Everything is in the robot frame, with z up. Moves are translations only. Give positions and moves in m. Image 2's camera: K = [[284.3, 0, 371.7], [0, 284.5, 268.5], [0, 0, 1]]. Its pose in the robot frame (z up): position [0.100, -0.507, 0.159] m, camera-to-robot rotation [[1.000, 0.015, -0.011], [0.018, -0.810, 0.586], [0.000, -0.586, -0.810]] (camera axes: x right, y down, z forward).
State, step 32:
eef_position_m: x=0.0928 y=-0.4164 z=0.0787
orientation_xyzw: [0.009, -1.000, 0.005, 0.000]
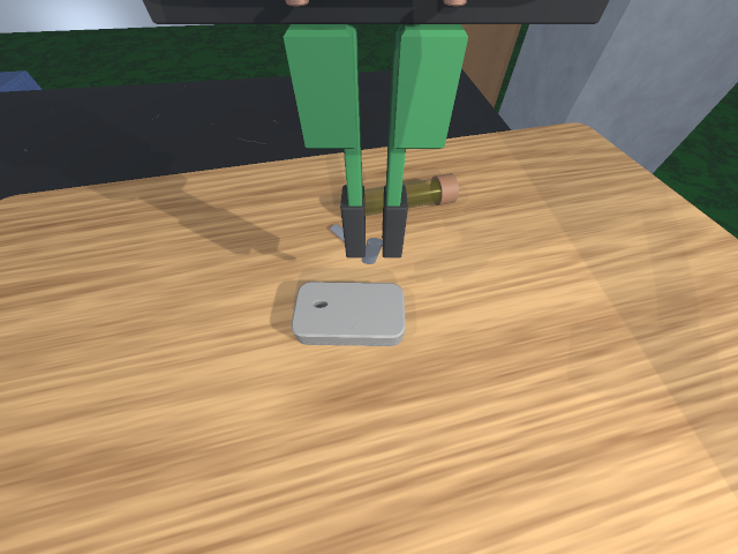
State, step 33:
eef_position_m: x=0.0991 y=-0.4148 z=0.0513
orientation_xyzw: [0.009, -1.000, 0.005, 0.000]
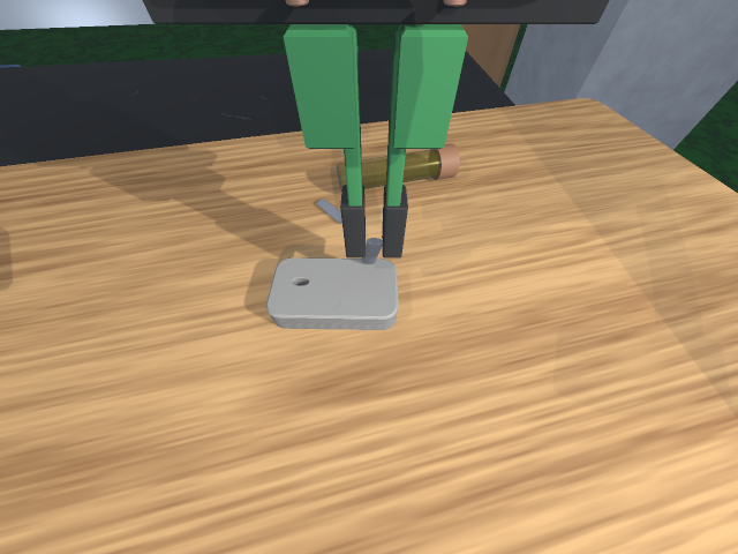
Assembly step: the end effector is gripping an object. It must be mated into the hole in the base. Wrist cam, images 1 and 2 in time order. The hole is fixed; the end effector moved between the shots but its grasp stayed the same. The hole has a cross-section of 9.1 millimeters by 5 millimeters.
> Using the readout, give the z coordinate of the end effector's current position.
0.0513 m
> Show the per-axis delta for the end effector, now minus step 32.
x=0.0063 y=0.0016 z=-0.0274
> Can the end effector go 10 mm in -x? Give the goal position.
x=0.0891 y=-0.4148 z=0.0513
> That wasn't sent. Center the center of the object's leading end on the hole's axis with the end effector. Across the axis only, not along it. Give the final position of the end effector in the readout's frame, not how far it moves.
x=0.0628 y=-0.4280 z=0.0513
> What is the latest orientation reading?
[0.009, -1.000, 0.005, 0.000]
